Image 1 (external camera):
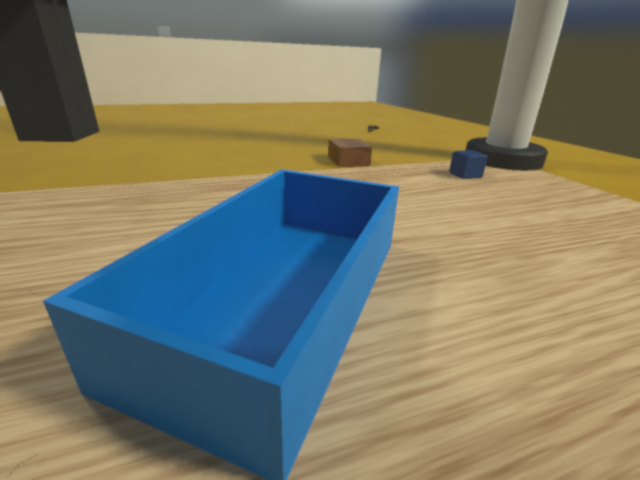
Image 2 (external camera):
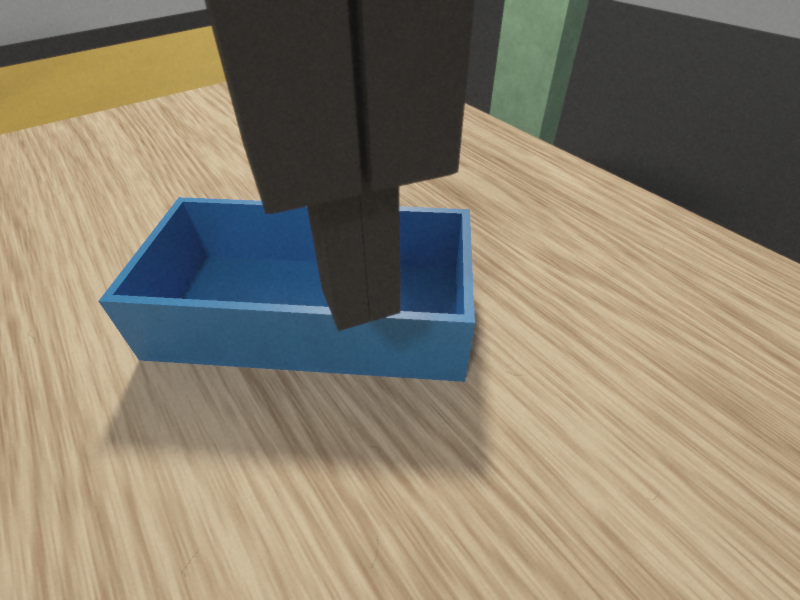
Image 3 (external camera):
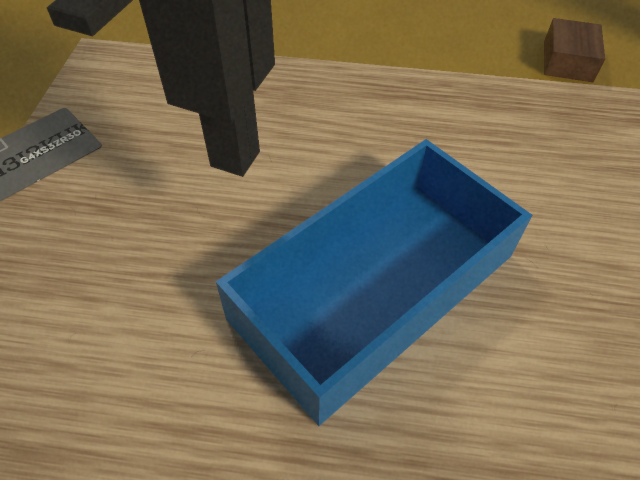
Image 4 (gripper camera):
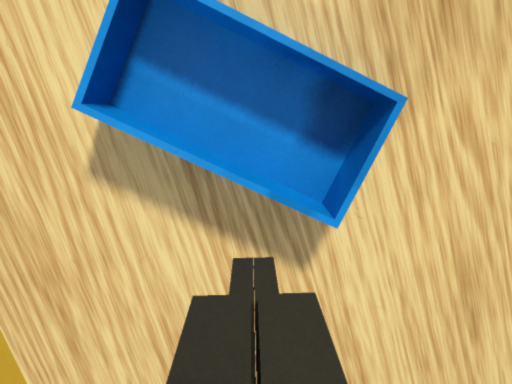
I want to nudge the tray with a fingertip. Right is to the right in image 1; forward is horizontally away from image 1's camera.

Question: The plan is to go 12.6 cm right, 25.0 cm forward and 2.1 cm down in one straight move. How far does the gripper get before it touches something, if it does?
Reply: All the way
